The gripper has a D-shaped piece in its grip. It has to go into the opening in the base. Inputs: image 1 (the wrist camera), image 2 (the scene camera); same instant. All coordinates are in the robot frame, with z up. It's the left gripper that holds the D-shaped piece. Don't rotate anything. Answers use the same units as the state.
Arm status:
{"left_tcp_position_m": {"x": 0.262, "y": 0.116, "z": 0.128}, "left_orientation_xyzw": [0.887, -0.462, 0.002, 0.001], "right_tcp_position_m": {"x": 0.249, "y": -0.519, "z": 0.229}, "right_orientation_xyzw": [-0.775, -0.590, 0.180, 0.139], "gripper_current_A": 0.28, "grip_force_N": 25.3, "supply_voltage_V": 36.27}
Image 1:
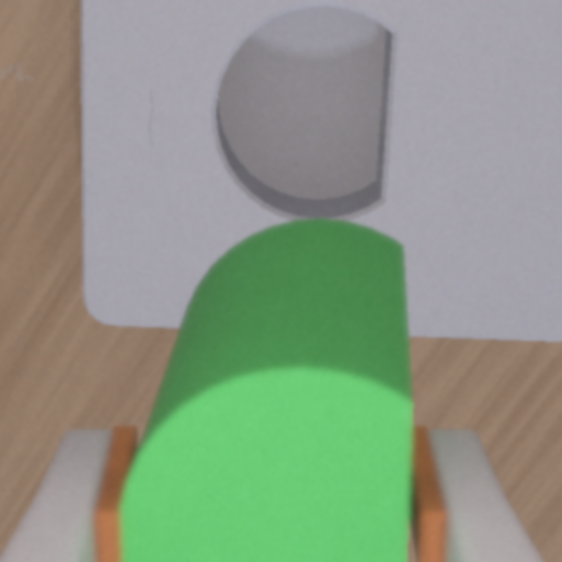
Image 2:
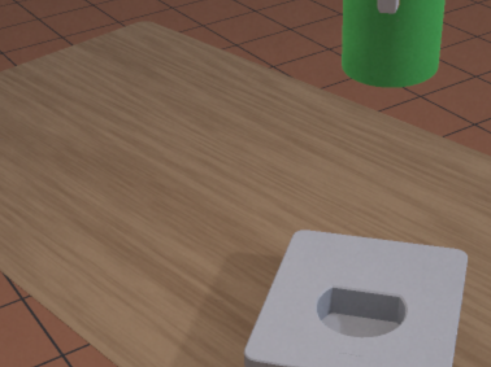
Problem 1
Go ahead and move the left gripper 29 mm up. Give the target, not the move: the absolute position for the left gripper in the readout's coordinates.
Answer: {"x": 0.262, "y": 0.116, "z": 0.157}
